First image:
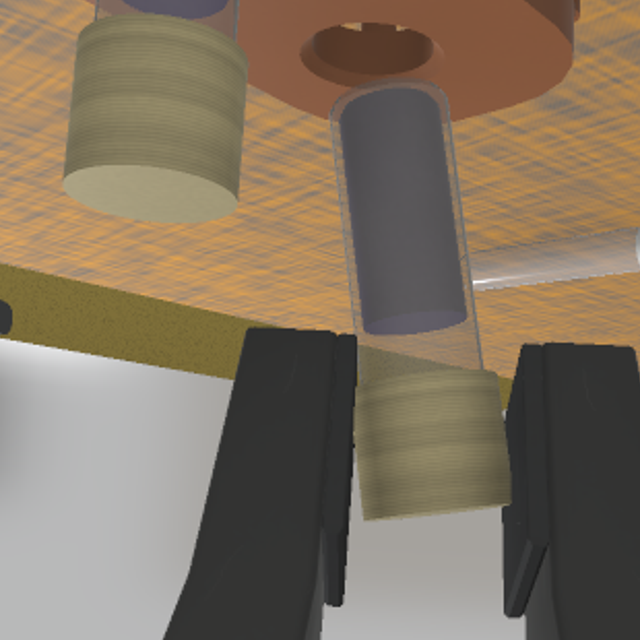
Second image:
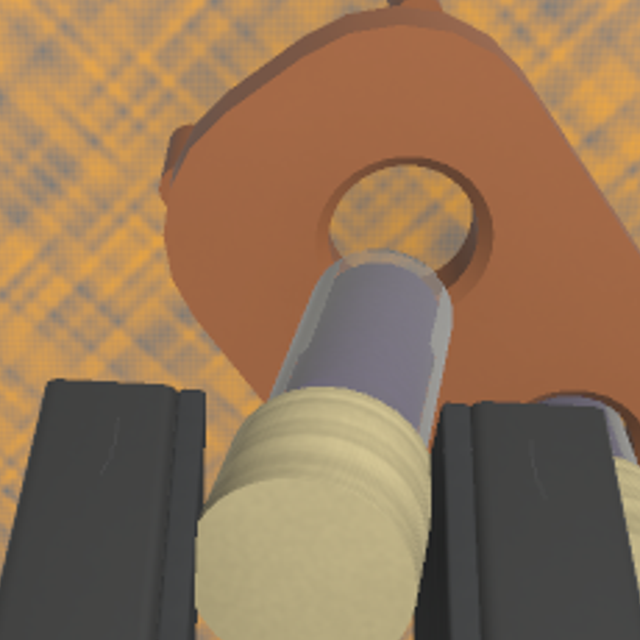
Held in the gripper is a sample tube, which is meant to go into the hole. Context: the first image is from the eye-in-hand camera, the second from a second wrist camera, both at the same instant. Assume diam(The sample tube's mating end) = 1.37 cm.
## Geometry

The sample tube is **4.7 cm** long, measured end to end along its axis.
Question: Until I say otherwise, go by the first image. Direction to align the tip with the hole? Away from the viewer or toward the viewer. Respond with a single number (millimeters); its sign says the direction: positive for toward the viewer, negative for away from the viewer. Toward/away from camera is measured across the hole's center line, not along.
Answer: -4.4
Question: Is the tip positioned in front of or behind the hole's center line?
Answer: In front
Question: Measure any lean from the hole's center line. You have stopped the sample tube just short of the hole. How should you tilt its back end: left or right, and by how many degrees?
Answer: Left, 10°
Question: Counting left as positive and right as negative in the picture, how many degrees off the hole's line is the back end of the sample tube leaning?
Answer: -10°
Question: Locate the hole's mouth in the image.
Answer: (372, 58)
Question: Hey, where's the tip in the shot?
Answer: (387, 101)
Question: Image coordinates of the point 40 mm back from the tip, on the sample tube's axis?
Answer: (430, 445)
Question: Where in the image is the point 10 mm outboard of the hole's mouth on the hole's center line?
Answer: (367, 137)
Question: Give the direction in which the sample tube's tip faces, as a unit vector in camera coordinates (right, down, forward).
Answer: [-0.11, -0.98, 0.15]
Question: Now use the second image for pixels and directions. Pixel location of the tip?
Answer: (381, 312)
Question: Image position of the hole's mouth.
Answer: (403, 241)
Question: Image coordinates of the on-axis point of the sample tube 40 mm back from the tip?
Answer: (315, 526)
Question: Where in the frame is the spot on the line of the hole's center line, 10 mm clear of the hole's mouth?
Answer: (410, 282)
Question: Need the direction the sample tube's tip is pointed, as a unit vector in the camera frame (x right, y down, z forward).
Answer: [0.24, -0.49, 0.84]
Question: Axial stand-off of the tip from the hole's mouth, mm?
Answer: 7.3 mm
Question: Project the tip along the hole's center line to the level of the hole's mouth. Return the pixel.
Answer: (377, 281)
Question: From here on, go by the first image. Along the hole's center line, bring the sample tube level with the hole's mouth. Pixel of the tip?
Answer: (390, 41)
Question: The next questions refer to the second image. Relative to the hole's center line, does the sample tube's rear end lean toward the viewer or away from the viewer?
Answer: Toward
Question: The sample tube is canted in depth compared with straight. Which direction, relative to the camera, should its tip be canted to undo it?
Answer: Toward the camera
